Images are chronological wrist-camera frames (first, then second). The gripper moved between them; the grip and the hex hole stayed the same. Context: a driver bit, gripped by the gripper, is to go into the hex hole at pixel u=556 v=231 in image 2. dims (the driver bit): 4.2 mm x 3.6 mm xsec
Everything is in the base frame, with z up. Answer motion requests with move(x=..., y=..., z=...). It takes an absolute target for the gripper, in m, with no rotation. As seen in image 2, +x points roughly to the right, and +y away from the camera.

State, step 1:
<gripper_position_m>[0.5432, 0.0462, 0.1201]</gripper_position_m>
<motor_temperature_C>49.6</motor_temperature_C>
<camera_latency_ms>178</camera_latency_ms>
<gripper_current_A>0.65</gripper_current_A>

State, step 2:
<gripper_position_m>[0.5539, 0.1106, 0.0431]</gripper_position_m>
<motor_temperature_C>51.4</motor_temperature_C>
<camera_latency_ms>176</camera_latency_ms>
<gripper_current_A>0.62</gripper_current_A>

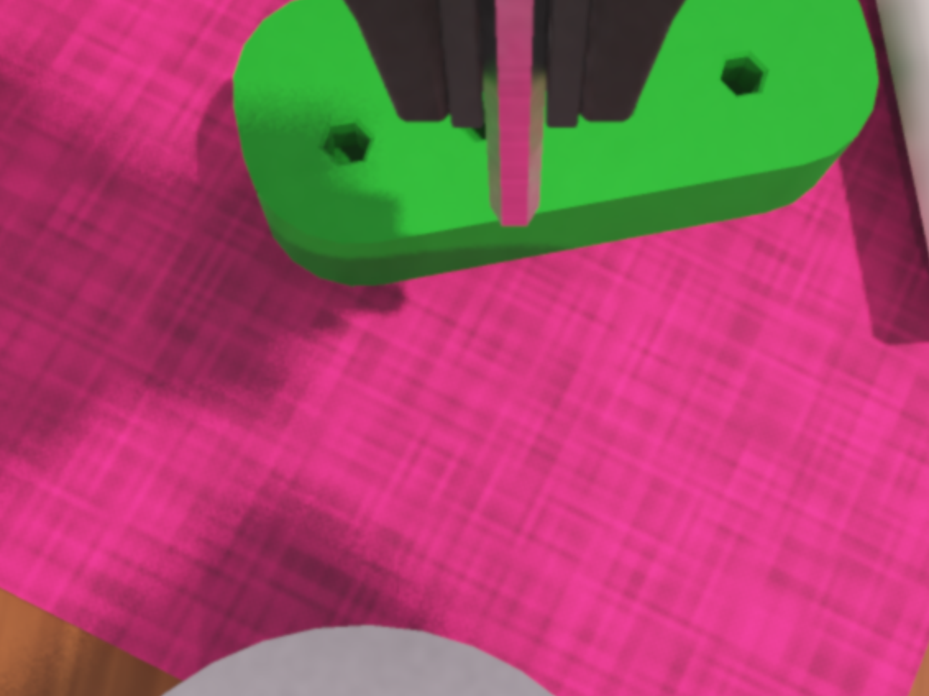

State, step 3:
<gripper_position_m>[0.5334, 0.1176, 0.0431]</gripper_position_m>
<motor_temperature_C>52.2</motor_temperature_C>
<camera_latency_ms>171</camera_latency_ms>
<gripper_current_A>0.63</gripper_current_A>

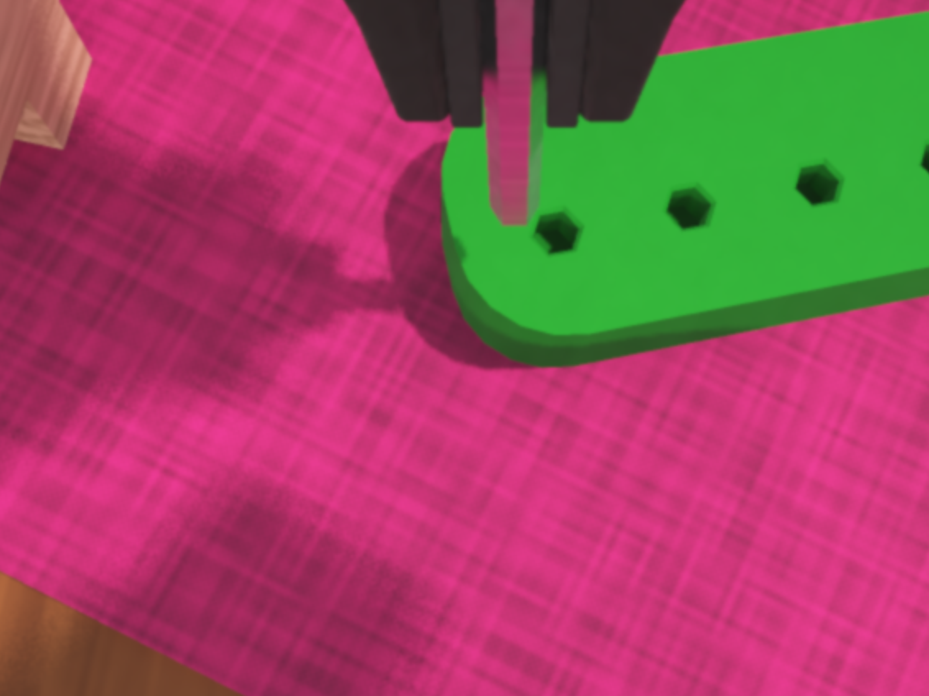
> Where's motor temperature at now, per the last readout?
52.2 C

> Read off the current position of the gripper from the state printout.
[0.5334, 0.1176, 0.0431]

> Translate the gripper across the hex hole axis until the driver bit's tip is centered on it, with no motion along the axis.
move(x=0.5381, y=0.1203, z=0.0431)

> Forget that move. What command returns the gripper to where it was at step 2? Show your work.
Now at [0.5334, 0.1176, 0.0431]
Move by [0.0205, -0.0070, 0.0000]
x: 0.5334 + 0.0205 = 0.5539
y: 0.1176 - 0.0070 = 0.1106
z: 0.0431 + 0.0000 = 0.0431
Answer: move(x=0.5539, y=0.1106, z=0.0431)

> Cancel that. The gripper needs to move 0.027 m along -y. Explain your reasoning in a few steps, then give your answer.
Now at [0.5334, 0.1176, 0.0431]
Move by [0.0000, -0.0270, 0.0000]
x: 0.5334 + 0.0000 = 0.5334
y: 0.1176 - 0.0270 = 0.0906
z: 0.0431 + 0.0000 = 0.0431
Answer: move(x=0.5334, y=0.0906, z=0.0431)
